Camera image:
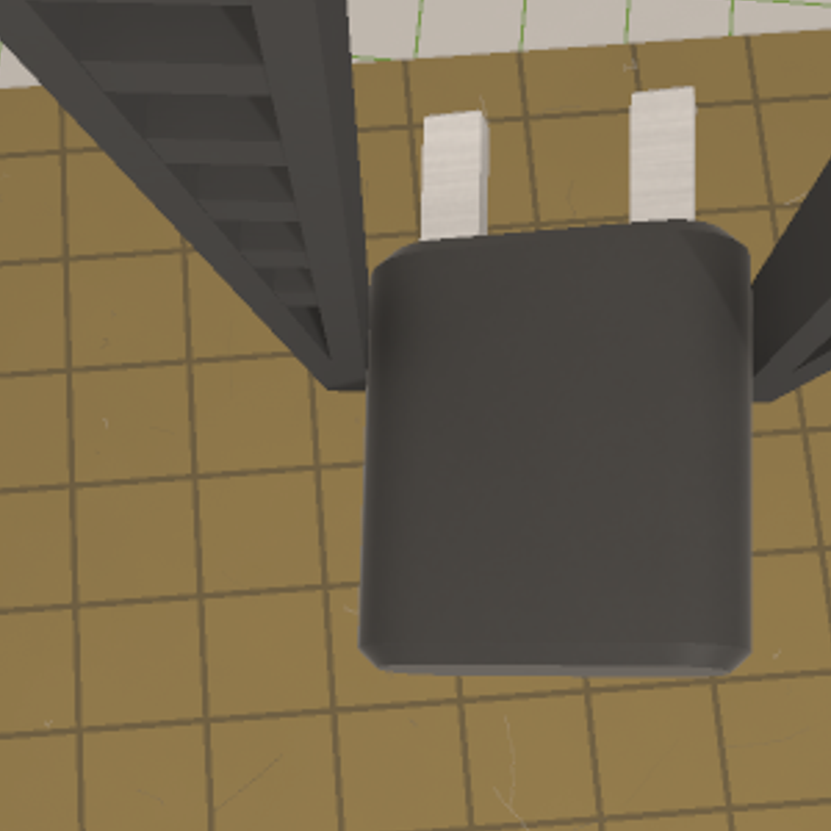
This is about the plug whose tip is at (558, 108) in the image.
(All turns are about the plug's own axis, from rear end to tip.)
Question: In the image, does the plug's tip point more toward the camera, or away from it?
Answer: Away
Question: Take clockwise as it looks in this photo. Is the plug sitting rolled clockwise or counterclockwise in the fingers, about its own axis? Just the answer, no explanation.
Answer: Counterclockwise
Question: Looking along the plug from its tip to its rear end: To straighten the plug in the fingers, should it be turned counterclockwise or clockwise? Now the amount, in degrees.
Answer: Counterclockwise, 15°
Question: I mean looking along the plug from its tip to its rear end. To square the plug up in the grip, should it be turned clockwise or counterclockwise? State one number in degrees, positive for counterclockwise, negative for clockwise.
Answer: 15
